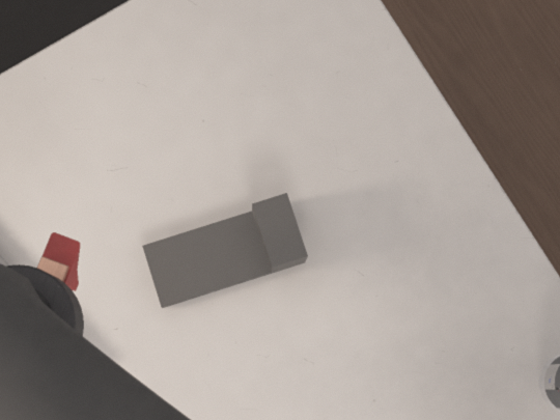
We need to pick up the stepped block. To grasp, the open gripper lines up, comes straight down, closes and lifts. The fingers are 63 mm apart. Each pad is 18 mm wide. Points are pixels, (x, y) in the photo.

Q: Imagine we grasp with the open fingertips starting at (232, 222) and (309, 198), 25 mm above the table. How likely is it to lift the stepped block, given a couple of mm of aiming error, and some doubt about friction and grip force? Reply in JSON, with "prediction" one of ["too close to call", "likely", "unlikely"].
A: {"prediction": "likely"}
